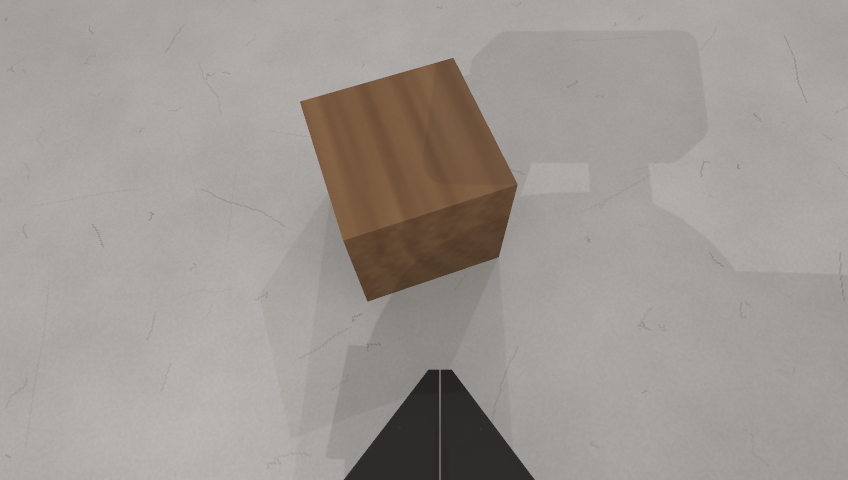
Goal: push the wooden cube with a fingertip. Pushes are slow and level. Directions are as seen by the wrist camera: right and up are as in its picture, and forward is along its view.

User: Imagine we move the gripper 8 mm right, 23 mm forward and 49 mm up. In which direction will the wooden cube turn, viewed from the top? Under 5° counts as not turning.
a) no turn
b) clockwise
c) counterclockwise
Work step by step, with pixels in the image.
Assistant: The push goes from [440, 400] to [466, 193].
In the image, it goes mostly up.
The center of mass is at [408, 186]. Projected to the push's height, it's at [410, 211].
The push's line passes right of the center of mass.
Pushing up, right of the center of mass, turns it counterclockwise.
Answer: c
